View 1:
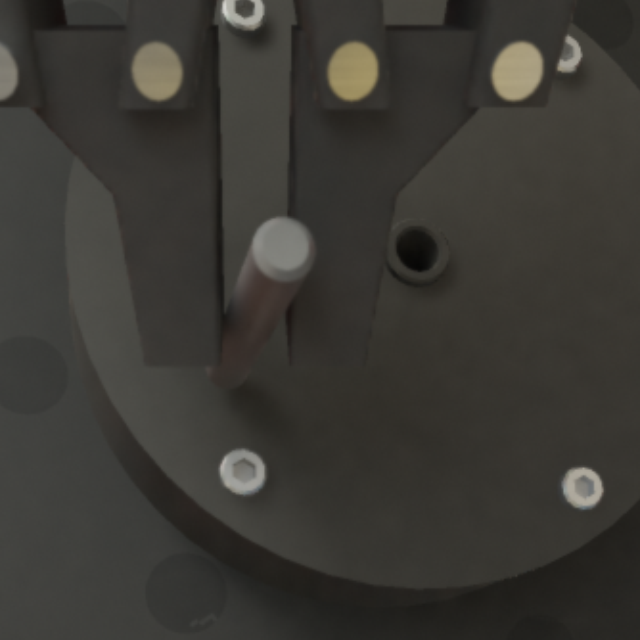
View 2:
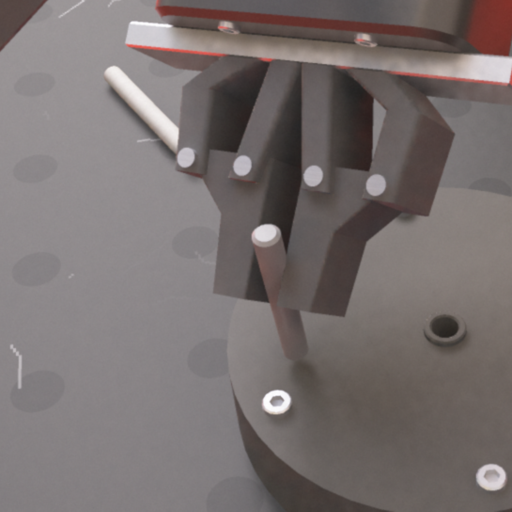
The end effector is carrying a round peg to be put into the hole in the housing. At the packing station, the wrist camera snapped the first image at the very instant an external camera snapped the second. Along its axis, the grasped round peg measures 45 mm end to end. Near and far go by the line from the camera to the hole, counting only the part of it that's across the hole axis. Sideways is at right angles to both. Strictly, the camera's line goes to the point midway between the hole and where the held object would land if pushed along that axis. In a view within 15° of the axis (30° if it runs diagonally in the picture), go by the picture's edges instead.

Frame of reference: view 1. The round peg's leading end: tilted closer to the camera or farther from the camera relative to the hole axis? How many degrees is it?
7° farther
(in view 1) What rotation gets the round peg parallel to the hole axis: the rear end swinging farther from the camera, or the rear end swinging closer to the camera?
Farther
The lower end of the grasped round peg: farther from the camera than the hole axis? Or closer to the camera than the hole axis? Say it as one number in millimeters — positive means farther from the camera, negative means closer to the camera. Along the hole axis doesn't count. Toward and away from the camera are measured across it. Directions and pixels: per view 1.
-33.2
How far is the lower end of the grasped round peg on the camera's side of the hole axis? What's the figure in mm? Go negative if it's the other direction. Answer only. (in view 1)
33.2
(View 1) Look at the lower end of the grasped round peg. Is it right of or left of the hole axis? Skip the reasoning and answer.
Left
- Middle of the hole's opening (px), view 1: [418, 249]
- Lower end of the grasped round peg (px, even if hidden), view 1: [226, 369]
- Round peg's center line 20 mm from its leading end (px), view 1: [246, 327]
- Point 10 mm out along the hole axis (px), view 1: [442, 213]
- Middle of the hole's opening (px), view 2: [445, 326]
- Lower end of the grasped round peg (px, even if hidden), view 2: [296, 351]
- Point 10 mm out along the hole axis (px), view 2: [445, 299]
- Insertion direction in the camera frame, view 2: [-0.01, 0.72, 0.69]
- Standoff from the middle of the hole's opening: 0.4 mm
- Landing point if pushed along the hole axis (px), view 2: [296, 352]
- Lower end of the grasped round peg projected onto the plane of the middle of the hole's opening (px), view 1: [226, 370]
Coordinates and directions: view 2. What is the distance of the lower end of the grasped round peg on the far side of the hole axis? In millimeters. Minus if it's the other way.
-6.1
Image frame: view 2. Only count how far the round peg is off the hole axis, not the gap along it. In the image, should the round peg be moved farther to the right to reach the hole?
Yes
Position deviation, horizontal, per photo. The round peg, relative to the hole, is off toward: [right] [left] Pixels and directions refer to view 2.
Left
